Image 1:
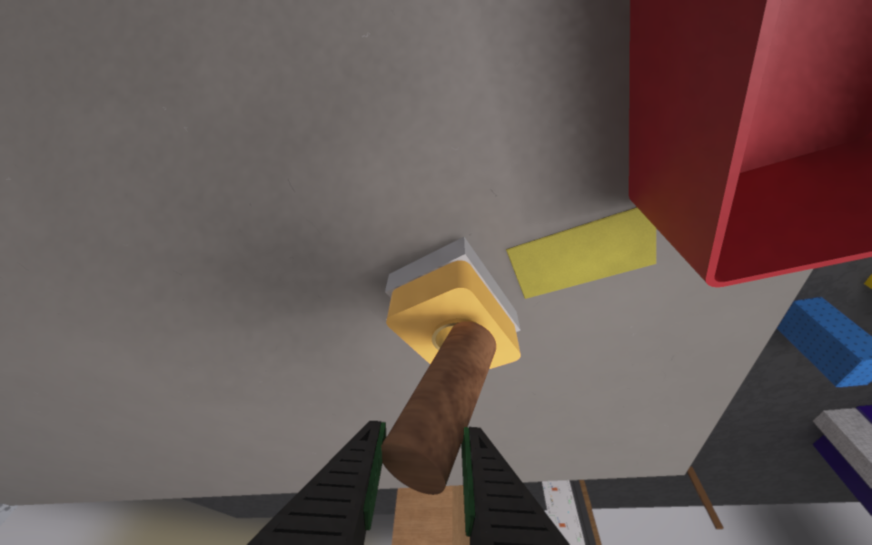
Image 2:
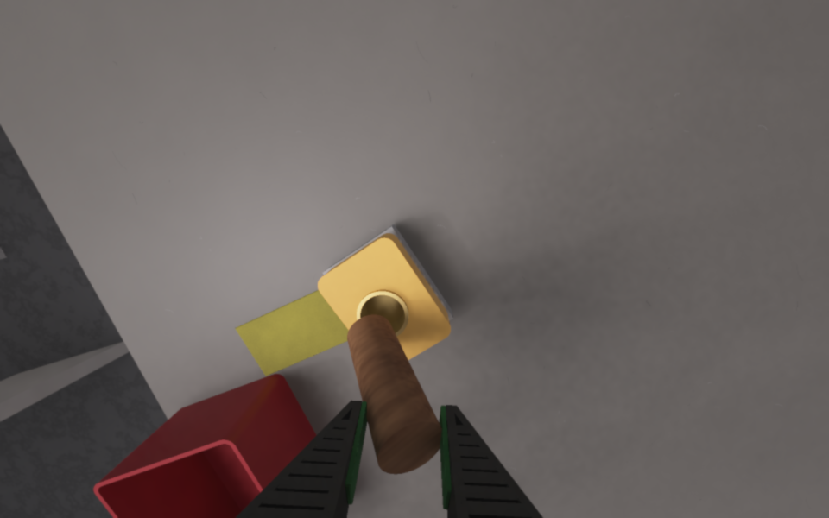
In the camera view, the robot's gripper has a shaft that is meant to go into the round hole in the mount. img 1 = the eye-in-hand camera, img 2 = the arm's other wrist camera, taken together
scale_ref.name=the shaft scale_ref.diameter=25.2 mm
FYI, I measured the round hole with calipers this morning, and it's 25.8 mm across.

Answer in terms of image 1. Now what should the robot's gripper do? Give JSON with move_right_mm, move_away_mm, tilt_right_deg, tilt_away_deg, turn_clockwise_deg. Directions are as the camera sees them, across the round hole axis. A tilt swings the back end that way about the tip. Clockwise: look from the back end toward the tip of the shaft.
{"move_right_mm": -7.2, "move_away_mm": 7.3, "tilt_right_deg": 20, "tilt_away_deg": 13, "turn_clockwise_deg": 0}
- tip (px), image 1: [472, 341]
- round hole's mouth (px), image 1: [458, 340]
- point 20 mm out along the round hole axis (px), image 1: [459, 373]
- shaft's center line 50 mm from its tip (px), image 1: [433, 422]
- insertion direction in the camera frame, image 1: [0.04, -0.65, 0.76]
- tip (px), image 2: [369, 334]
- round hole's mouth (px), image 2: [382, 316]
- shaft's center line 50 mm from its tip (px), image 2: [396, 406]
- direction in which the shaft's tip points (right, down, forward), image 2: [-0.35, -0.37, 0.86]
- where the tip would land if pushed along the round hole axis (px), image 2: [371, 328]
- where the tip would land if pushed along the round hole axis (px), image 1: [471, 331]
